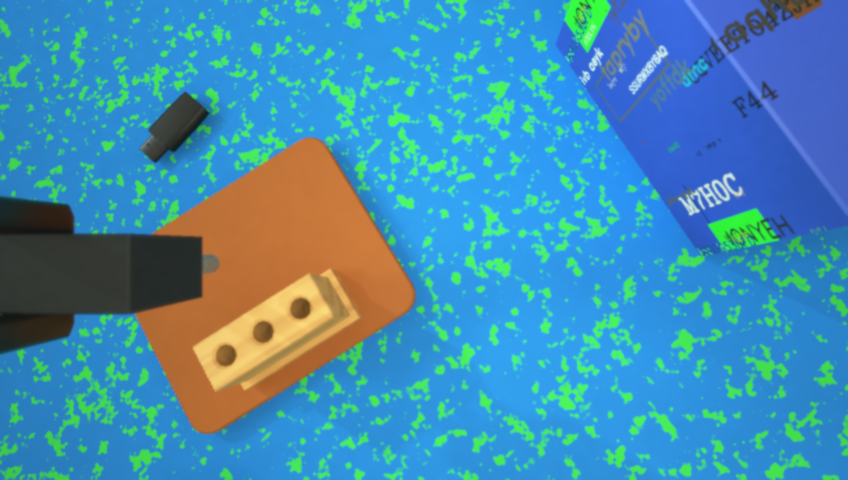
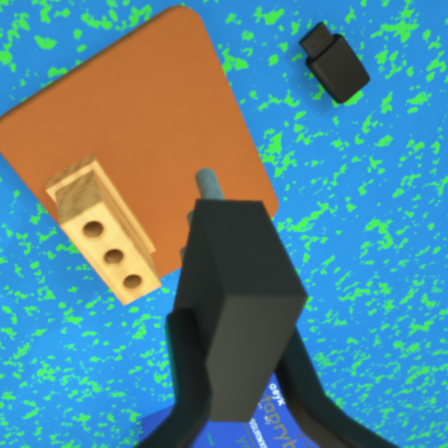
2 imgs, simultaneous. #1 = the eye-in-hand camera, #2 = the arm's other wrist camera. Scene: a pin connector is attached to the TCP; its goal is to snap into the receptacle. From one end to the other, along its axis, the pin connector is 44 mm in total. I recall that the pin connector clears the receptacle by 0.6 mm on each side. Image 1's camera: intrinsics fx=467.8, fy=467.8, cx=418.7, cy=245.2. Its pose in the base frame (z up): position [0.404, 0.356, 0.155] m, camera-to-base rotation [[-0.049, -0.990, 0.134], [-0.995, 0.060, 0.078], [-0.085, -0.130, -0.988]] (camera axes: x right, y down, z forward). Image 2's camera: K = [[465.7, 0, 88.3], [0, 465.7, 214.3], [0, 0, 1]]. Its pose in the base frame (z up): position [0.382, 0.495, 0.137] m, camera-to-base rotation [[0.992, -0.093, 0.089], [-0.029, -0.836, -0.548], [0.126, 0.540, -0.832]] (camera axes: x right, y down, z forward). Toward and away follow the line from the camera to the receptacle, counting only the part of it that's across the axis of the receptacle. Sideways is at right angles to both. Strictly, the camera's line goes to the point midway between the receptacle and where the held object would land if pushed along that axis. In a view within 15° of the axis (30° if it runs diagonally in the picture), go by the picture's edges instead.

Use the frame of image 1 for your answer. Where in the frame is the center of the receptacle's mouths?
(262, 332)
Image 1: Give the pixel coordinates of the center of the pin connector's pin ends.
(163, 263)
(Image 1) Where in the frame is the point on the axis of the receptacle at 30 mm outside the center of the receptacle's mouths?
(201, 339)
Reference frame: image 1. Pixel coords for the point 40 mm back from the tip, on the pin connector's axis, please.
(32, 272)
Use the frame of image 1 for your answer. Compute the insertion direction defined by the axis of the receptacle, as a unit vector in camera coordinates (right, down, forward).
[0.09, 0.13, 0.99]
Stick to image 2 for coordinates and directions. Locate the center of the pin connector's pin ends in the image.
(196, 216)
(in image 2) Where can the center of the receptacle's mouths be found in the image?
(114, 258)
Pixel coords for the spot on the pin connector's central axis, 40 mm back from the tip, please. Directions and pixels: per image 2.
(234, 350)
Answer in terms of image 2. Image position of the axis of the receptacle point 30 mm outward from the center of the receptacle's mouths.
(135, 335)
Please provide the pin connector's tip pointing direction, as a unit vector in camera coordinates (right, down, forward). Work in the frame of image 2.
[0.01, -0.61, 0.79]
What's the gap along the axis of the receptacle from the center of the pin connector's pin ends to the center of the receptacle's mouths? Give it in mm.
12.2 mm
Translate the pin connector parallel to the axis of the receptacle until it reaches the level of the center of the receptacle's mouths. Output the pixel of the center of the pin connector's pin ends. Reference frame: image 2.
(181, 192)
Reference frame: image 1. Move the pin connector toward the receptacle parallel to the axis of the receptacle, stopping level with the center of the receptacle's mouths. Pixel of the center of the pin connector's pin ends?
(190, 267)
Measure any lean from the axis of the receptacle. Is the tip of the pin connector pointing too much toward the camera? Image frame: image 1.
No
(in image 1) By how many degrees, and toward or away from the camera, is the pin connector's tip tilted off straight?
5.1 degrees, away from the camera.
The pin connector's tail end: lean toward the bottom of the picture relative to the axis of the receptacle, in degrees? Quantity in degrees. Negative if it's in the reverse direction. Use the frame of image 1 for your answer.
7.3
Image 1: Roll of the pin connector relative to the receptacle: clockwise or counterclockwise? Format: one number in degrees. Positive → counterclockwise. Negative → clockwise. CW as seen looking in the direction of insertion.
-32.4
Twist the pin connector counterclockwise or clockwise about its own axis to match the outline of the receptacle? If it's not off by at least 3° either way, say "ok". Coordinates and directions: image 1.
counterclockwise
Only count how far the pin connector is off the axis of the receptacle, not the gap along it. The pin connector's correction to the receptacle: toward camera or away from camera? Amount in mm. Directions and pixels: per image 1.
Toward camera, 22.0 mm.
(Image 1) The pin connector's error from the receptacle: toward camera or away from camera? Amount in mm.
Away from camera, 22.0 mm.
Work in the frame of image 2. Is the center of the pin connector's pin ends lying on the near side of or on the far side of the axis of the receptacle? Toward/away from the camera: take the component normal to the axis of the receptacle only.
near side
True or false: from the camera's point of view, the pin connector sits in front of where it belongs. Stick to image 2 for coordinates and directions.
True
